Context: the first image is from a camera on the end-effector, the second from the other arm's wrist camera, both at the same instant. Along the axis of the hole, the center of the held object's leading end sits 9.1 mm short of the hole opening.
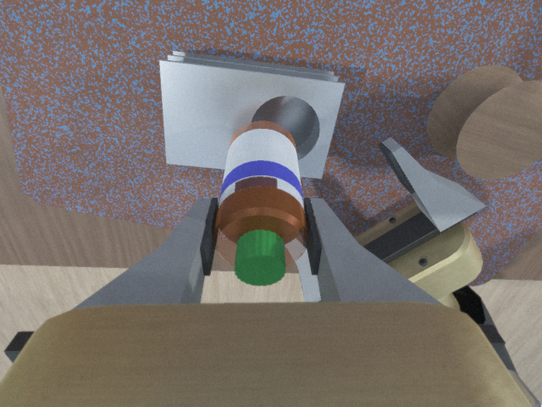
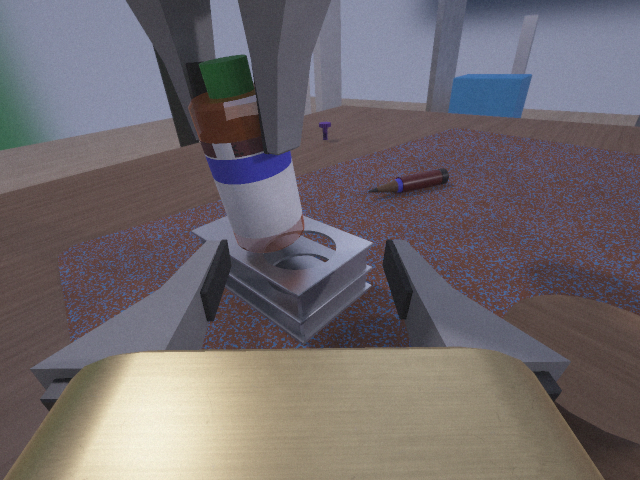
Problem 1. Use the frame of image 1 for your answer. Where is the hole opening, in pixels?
[285, 131]
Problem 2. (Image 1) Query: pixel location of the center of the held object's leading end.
[262, 149]
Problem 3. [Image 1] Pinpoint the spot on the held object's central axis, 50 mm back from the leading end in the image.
[261, 208]
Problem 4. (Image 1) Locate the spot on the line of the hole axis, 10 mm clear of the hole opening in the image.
[286, 138]
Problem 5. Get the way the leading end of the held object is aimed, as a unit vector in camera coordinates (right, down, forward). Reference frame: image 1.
[-0.01, -0.66, 0.75]
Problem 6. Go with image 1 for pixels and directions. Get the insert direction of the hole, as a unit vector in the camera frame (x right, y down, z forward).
[-0.03, -0.56, 0.83]
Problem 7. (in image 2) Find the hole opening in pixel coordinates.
[299, 248]
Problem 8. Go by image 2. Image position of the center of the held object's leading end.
[271, 233]
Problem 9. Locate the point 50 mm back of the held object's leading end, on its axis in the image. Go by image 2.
[246, 144]
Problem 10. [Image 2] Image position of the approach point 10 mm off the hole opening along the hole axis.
[298, 232]
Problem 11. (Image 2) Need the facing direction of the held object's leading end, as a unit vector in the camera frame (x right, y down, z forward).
[0.14, 0.79, 0.60]
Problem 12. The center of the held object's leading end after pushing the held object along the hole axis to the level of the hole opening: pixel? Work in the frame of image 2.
[273, 247]
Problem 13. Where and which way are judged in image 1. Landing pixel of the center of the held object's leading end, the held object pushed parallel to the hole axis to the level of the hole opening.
[262, 143]
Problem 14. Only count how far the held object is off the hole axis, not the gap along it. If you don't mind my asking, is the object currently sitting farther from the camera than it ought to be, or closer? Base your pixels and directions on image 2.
farther
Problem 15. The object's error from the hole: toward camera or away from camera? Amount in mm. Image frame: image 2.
Away from camera, 4 mm.
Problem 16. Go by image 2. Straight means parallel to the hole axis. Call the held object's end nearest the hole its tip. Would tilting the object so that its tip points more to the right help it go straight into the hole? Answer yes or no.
no
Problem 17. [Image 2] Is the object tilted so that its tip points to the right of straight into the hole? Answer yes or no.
yes
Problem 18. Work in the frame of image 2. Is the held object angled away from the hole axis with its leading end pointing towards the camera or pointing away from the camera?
Away
